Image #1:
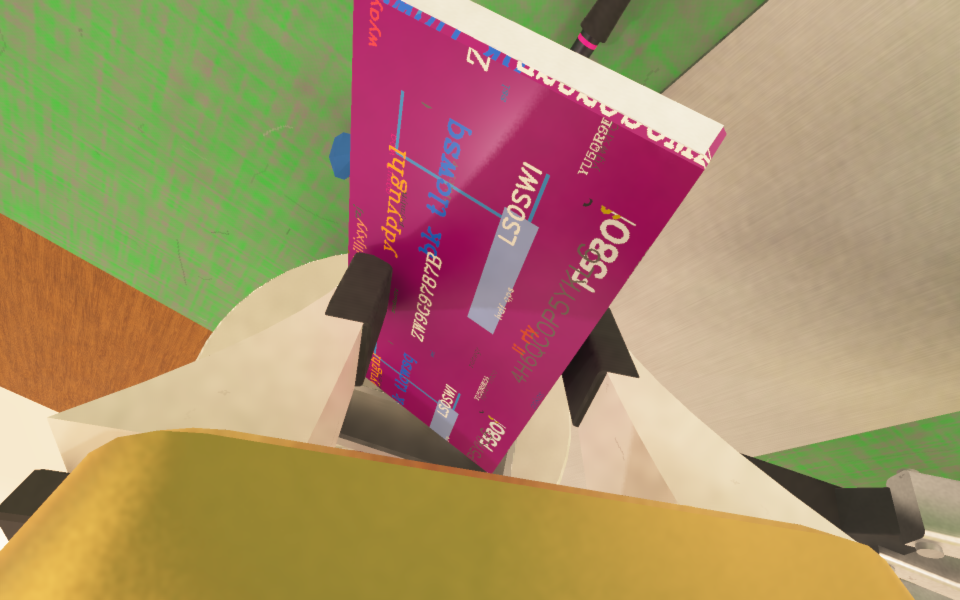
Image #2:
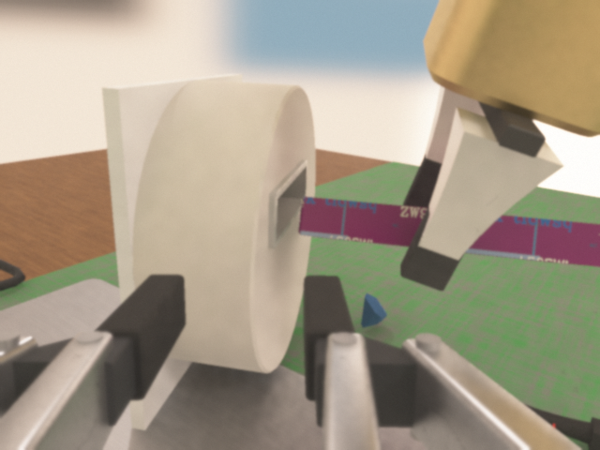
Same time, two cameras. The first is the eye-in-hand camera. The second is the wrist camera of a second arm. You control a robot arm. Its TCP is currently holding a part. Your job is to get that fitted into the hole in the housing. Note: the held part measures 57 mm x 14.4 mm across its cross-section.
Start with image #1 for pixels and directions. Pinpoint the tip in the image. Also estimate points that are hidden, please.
(428,401)
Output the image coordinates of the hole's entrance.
(416,435)
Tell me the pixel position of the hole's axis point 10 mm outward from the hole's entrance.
(420,420)
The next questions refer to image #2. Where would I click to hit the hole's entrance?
(293,199)
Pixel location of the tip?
(310,219)
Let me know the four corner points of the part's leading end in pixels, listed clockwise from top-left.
(301,198), (320,209), (317,235), (297,232)
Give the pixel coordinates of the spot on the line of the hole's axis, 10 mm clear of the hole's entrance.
(316,201)
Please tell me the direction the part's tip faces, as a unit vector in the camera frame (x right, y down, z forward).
[-0.98, -0.10, 0.17]
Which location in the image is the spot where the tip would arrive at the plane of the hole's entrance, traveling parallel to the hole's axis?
(292,217)
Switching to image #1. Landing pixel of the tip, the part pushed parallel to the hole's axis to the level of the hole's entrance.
(425,412)
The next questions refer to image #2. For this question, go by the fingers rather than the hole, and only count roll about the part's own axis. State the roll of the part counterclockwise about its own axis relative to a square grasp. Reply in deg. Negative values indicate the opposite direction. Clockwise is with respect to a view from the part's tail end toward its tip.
-30
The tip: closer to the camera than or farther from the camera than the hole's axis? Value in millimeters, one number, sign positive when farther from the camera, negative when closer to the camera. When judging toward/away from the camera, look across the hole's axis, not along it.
2.2
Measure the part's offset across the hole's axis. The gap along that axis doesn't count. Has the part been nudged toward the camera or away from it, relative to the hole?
Away from it
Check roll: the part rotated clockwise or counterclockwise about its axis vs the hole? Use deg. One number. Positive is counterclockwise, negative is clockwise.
-21
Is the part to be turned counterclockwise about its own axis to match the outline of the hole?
yes
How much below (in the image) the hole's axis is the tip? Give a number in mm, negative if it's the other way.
7.9
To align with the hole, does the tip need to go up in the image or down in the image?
up
